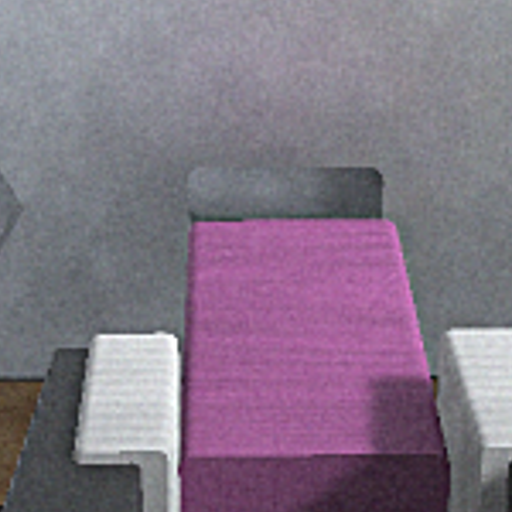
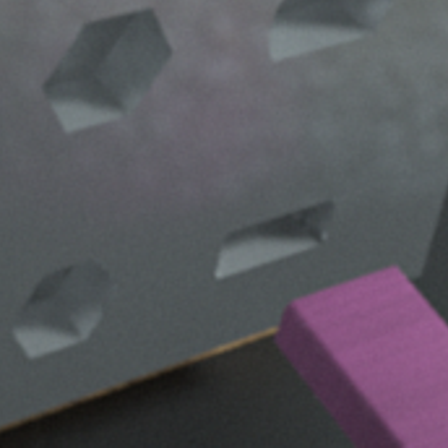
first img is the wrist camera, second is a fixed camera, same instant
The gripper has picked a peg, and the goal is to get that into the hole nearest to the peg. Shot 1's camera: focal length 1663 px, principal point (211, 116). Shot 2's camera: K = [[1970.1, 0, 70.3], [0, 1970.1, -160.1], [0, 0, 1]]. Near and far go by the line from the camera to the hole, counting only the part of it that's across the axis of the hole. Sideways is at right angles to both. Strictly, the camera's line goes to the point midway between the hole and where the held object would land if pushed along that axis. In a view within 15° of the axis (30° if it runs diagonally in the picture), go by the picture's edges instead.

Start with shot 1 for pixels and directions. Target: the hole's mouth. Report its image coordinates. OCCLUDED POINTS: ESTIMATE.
(285, 207)
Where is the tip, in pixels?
(292, 259)
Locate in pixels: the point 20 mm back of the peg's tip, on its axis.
(300, 353)
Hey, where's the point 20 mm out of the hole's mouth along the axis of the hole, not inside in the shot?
(294, 273)
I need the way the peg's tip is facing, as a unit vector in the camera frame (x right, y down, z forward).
[0.00, -0.37, 0.93]
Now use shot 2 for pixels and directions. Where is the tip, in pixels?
(336, 304)
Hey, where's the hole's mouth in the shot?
(276, 238)
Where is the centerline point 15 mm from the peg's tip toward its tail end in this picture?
(393, 375)
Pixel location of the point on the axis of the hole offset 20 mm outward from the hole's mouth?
(352, 320)
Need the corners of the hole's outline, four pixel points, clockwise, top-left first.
(225, 234), (337, 197), (325, 242), (214, 280)
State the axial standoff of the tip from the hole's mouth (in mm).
16.0 mm
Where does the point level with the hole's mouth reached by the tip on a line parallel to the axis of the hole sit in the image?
(276, 239)
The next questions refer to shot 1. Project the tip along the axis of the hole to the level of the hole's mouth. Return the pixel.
(285, 208)
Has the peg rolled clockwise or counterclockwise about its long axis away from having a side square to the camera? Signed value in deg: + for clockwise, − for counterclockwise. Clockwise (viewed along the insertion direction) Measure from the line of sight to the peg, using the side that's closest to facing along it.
5.0
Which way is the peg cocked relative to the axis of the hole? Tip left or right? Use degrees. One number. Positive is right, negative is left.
1.3
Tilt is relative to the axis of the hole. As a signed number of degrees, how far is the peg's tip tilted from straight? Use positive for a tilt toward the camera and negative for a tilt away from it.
+4.4°
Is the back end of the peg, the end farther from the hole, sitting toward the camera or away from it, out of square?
Away from it
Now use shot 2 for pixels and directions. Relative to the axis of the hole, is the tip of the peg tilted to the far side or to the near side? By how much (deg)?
near side, 3.0 degrees
